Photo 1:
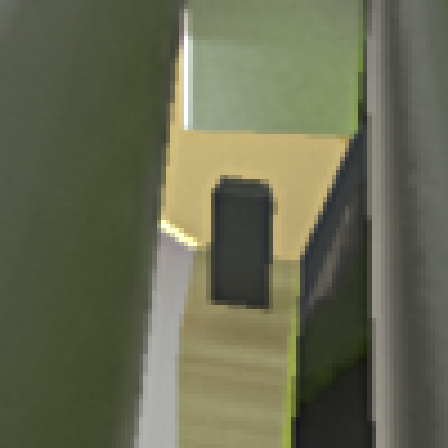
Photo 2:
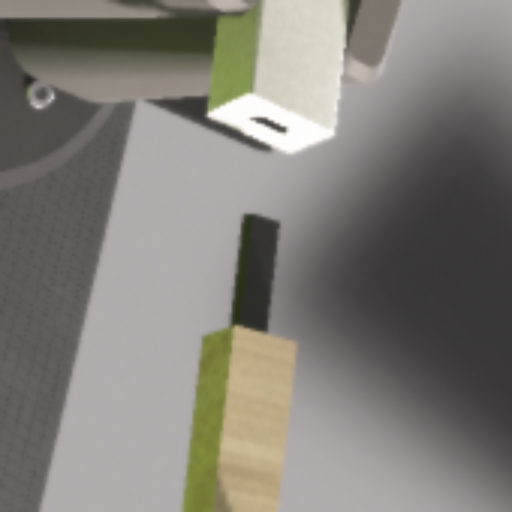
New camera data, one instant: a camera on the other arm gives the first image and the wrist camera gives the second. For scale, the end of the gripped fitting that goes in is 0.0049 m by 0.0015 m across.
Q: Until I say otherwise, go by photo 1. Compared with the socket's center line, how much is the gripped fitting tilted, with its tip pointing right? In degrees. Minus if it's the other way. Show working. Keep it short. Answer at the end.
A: Tip at (244, 186)
30 mm back along its center line: (236, 412)
If it were straight, that would be at (236, 412)
The difference has a component of 0.0 px right
At about 12.31 px/mm, that's 0.0 / 12.31 = 0.0 mm
Its rear end leans asin(0.0 / 30) = 0° that way
=> 0
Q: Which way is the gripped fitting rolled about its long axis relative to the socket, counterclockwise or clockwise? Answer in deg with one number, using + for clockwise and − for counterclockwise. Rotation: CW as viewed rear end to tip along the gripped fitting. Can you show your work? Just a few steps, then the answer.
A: Across its tip, its midline runs from (213, 182) to (275, 190)
Matched to the socket, that would run from (213, 185) to (275, 187)
So it's rolled about 6° counterclockwise
=> -6
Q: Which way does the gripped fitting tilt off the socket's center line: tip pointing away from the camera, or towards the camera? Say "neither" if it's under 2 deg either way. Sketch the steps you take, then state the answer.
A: Tip at (244, 186)
30 mm back along its center line: (236, 412)
If it were straight, that would be at (236, 412)
The difference has a component of 0.0 px towards the camera
At about 11.6 px/mm, that's 0.0 / 11.6 = 0.0 mm
Its rear end leans asin(0.0 / 30) = 0° that way
=> neither
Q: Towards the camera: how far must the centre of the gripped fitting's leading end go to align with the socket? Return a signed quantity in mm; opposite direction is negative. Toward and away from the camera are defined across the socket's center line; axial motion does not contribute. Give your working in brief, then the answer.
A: Photo 1: tip at (244, 186), socket at (272, 82)
Photo 2: tip at (263, 218), socket at (270, 124)
Let g be the gap along the axis, d the offset away from photo 1's camera, and s the offset to the right in photo 1
s ≈ -1.8 mm
In photo 1 it looks 7.5 mm out along the axis: 0.61 g - 0.8 d - 0.01 s = 7.5
In photo 2 it looks 10.2 mm out along the axis: 0.92 g - 0.32 d - 0.22 s = 10.2
Solving: g = 10.1 mm, d = -1.7 mm
=> -1.7
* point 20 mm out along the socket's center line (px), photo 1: (265, 246)
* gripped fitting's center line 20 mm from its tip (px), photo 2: (243, 388)
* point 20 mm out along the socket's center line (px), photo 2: (250, 296)
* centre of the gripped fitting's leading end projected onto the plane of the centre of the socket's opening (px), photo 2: (273, 133)
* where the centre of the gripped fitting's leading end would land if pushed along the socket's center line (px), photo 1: (247, 101)
